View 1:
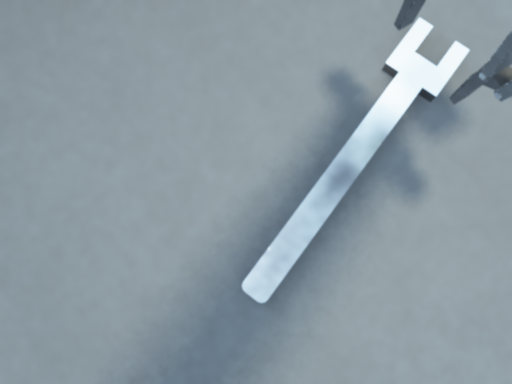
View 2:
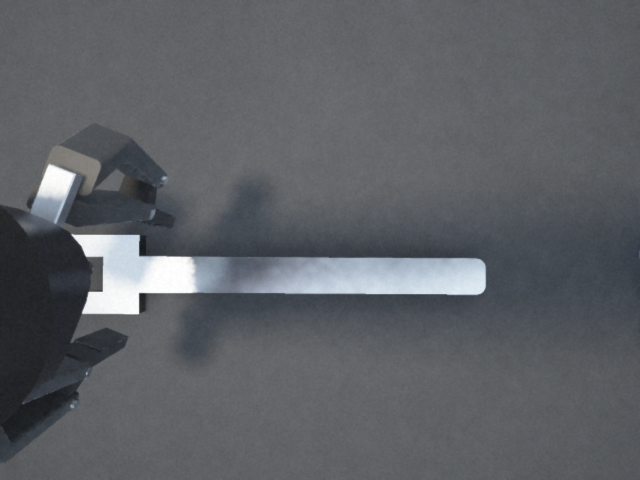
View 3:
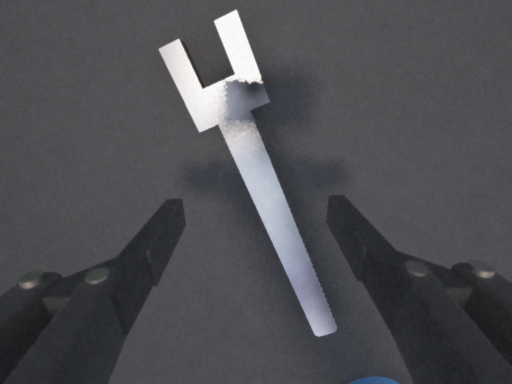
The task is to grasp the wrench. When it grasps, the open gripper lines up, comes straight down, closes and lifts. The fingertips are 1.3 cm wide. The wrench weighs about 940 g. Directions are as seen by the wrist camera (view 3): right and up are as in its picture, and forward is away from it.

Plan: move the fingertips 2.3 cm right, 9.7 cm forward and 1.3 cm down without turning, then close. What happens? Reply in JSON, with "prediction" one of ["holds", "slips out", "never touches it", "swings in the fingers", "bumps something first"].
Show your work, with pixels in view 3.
Open fingertips: (247, 219) and (321, 217)
Their height above the table: 2.0 cm
Way in: clear.
Between the pads: nothing. They close 0.5 cm short of it.
Answer: {"prediction": "never touches it"}

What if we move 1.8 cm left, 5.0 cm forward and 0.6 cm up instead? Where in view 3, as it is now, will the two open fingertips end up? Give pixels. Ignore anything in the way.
(177, 195) and (274, 193)

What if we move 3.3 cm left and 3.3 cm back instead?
(35, 221) and (245, 216)
